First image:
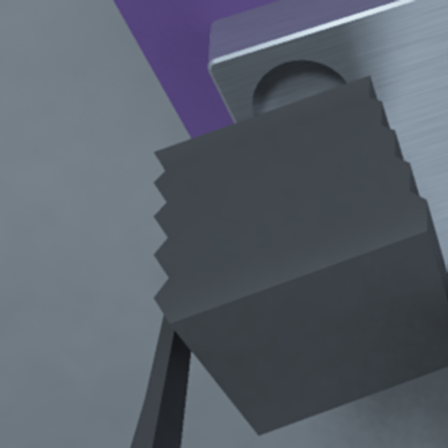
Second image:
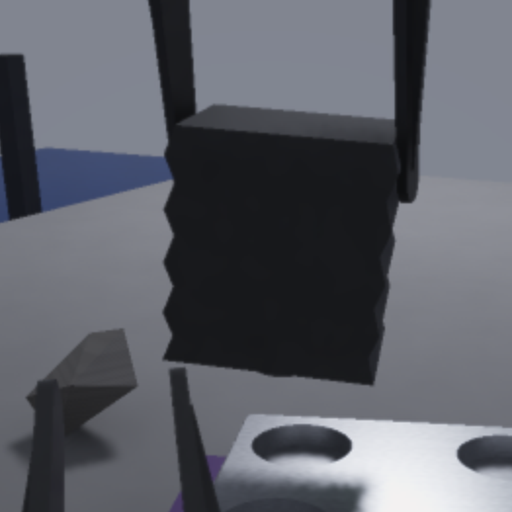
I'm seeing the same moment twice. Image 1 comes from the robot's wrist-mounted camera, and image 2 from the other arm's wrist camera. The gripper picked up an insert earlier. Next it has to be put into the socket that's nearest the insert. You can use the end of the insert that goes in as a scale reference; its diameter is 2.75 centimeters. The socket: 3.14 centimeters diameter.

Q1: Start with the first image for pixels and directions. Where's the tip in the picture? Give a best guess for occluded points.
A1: [292, 170]
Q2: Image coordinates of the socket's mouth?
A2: [304, 109]
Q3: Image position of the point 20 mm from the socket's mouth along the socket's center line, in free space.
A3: [308, 144]
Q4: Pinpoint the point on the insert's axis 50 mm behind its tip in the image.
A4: [320, 286]
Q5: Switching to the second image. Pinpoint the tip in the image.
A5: [278, 367]
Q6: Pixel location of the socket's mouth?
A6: [302, 444]
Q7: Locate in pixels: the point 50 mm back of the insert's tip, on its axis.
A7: [290, 195]
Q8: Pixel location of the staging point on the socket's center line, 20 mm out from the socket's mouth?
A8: [302, 383]
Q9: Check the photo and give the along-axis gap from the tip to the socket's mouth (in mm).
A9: 26.1 mm
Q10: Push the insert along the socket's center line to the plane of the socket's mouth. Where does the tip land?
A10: [279, 447]
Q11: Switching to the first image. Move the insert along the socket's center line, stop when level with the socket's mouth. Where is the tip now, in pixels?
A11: [287, 124]
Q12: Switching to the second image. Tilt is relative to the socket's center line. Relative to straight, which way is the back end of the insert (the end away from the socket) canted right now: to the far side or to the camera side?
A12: Camera side
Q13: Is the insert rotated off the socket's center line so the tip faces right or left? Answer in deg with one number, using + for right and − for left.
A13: -4
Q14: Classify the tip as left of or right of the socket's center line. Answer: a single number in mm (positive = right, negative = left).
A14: -6.9
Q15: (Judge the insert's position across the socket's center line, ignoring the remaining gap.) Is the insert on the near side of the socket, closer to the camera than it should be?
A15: Yes
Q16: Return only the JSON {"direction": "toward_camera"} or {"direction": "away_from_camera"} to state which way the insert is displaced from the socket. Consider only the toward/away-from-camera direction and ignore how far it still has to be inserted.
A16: {"direction": "toward_camera"}
